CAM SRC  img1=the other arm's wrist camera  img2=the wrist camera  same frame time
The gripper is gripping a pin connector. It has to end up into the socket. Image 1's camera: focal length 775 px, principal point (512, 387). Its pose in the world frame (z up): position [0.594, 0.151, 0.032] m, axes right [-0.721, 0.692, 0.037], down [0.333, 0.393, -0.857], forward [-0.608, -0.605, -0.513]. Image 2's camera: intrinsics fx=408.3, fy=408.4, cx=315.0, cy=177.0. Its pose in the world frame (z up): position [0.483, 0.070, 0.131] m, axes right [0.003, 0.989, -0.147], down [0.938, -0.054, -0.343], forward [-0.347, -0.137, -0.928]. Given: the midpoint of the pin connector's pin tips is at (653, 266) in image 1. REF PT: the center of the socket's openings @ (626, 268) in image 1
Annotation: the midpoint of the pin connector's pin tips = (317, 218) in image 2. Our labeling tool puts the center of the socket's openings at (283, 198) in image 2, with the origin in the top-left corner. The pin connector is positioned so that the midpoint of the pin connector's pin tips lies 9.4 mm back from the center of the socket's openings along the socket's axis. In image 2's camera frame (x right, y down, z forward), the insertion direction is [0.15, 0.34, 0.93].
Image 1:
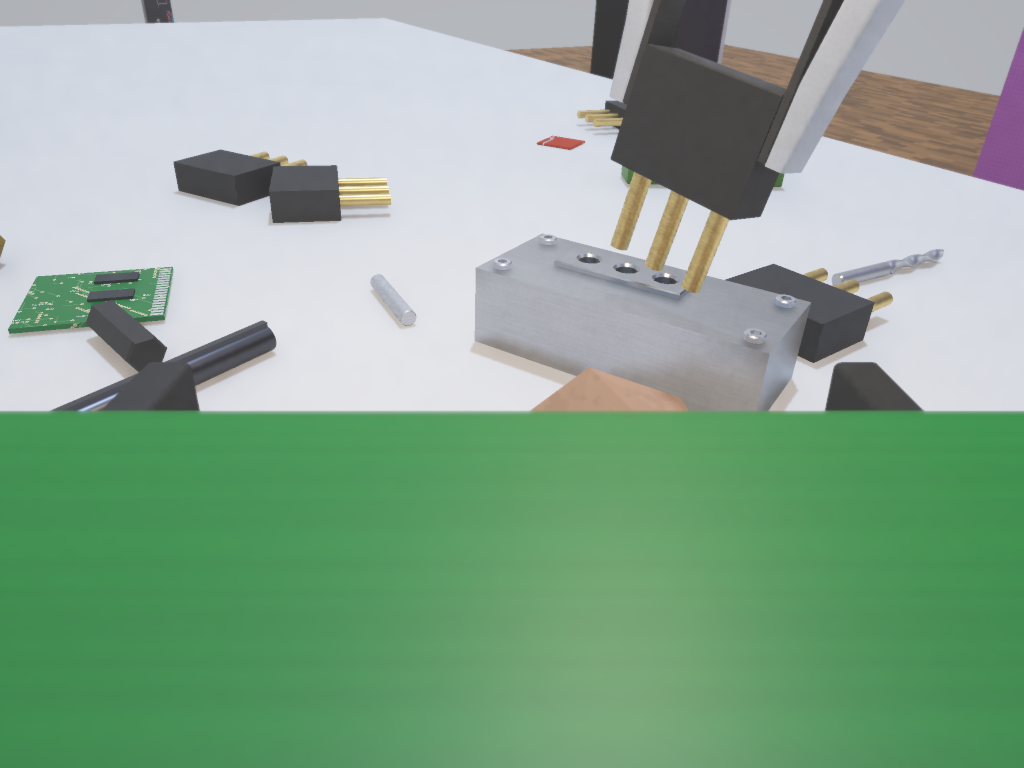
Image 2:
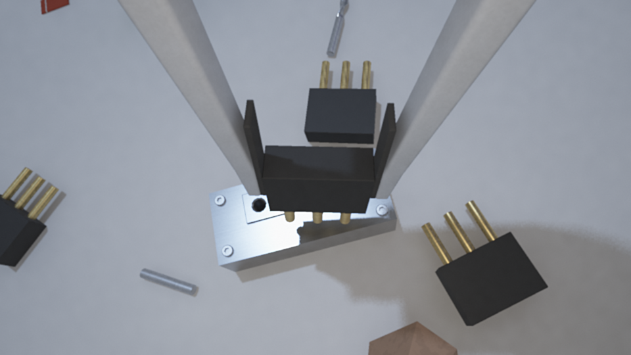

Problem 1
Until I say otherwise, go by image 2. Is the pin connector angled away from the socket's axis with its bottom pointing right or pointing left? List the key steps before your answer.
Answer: Bottom at (317, 218)
30 mm back along its center line: (318, 187)
If it were straight, that would be at (305, 198)
The difference has a component of 12.1 px right
At about 2.66 px/mm, that's 12.1 / 2.66 = 4.5 mm
Its back end leans asin(4.5 / 30) = 9° that way, so its bottom points left
Final answer: Left
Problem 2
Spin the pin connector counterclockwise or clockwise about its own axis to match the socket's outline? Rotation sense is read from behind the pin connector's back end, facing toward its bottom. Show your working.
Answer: Across its bottom, its midline runs from (285, 217) to (349, 219)
Matched to the socket, that would run from (285, 224) to (348, 212)
So it's rolled about 14° clockwise
Final answer: Counterclockwise
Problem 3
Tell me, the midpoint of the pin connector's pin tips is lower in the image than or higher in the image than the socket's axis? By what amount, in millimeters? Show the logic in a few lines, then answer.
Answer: Bottom at (317, 218), socket at (283, 198)
Gap along the axis ≈ 9.4 mm
Pushed straight in, it lands at (320, 223)
Its miss has a component of 26.7 px down in the image
Scale that way ≈ 2.07 px/mm
Offset = 26.7 / 2.07 = 12.9 mm
Final answer: Lower, 12.9 mm
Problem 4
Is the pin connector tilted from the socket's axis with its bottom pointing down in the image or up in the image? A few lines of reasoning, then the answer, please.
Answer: Bottom at (317, 218)
30 mm back along its center line: (318, 187)
If it were straight, that would be at (305, 198)
The difference has a component of 10.8 px up in the image
At about 2.56 px/mm, that's 10.8 / 2.56 = 4.2 mm
Its back end leans asin(4.2 / 30) = 8° that way, so its bottom points down in the image
Final answer: Down
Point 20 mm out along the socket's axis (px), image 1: (635, 199)
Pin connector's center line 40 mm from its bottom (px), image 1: (712, 107)
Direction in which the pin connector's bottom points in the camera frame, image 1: [-0.24, 0.83, 0.51]
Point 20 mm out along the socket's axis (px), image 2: (272, 184)
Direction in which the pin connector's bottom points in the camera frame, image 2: [-0.01, 0.48, 0.88]
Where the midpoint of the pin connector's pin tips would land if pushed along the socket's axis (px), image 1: (648, 300)
